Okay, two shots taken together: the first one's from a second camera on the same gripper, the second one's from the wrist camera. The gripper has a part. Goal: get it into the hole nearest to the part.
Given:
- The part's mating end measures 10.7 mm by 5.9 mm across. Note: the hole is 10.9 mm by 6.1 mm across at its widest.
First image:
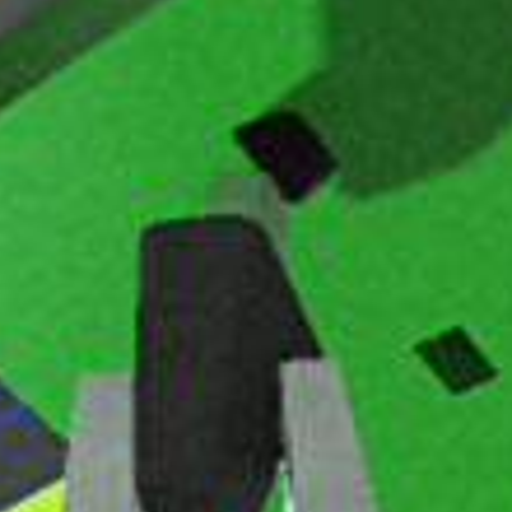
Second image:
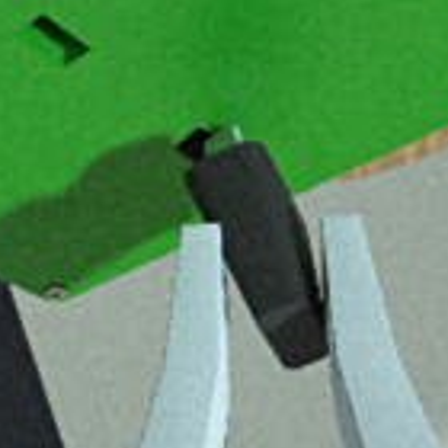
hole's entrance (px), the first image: (288, 154)
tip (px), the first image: (253, 201)
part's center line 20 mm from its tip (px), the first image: (222, 358)
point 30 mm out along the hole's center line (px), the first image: (300, 351)
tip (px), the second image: (228, 152)
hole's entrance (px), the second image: (206, 151)
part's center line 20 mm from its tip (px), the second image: (260, 240)
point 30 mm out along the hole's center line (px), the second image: (220, 316)
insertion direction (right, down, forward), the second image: [-0.03, -0.84, 0.55]
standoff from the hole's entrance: 3 mm
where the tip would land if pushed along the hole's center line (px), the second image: (227, 136)
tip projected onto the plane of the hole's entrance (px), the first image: (253, 183)
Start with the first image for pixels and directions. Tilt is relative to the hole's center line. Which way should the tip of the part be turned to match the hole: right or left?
Left
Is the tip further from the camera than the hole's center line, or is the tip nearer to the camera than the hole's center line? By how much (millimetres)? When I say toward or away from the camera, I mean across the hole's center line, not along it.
3 mm further
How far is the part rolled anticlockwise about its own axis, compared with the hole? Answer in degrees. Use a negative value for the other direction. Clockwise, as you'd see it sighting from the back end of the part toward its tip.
-17
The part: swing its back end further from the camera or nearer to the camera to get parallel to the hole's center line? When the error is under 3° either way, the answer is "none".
nearer
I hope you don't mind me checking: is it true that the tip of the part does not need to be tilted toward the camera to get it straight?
Yes
